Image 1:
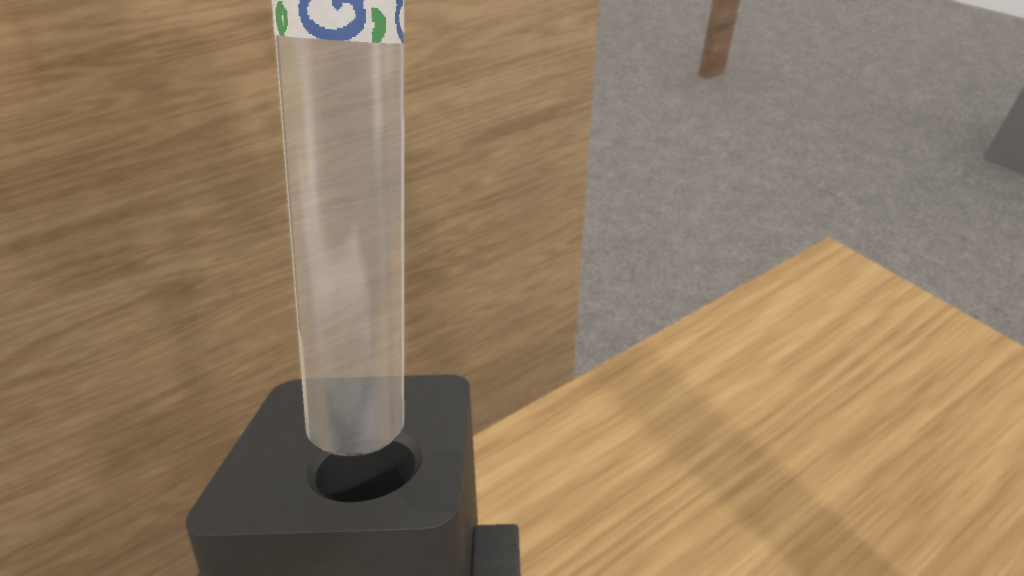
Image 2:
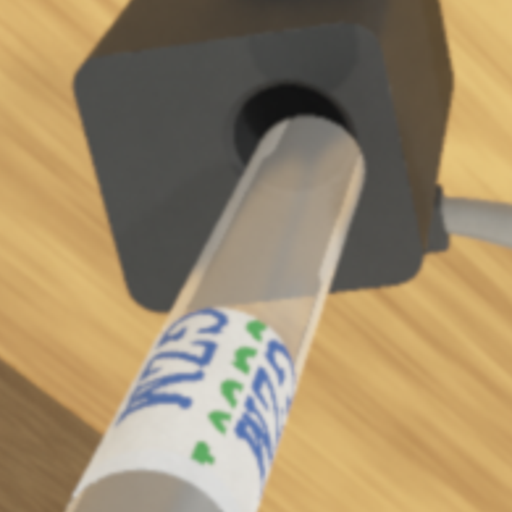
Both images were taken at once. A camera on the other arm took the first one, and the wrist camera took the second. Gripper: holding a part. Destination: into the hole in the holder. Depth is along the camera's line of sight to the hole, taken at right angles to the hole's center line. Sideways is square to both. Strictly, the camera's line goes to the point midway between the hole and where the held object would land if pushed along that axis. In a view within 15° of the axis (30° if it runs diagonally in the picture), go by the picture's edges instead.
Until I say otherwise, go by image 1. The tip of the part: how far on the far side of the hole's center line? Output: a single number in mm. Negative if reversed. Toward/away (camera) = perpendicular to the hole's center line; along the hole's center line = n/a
-4.9
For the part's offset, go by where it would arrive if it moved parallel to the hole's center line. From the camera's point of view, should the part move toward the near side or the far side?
Toward the far side.
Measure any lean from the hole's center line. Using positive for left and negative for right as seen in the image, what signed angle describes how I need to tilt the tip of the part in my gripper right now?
-5°
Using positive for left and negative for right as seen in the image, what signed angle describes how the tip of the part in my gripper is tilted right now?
5°
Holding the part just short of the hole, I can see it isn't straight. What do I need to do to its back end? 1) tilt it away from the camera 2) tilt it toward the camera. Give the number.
1
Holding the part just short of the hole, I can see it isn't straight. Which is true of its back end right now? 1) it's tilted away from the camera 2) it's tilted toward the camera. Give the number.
2
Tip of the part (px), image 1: (356, 428)
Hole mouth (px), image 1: (365, 462)
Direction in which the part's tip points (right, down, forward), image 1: [-0.07, 0.92, 0.38]
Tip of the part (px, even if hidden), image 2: (310, 166)
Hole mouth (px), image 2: (290, 142)
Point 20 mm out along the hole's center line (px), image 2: (263, 210)
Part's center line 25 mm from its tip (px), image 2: (277, 244)
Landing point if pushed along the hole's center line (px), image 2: (322, 132)
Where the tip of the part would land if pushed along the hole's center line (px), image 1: (363, 481)
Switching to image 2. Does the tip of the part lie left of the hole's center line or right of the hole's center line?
Right
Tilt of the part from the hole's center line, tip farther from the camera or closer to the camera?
Farther
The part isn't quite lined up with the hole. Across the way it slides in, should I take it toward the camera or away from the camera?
away
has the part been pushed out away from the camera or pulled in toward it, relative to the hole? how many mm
pulled in toward the camera, 3.1 mm
